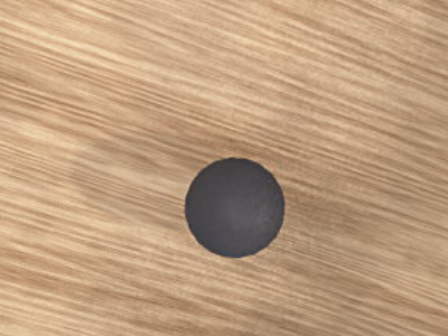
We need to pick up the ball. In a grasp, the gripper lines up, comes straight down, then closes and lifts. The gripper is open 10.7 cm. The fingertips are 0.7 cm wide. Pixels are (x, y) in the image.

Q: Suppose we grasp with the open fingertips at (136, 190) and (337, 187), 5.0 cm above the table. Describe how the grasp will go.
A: It slips out of the fingers as they lift.
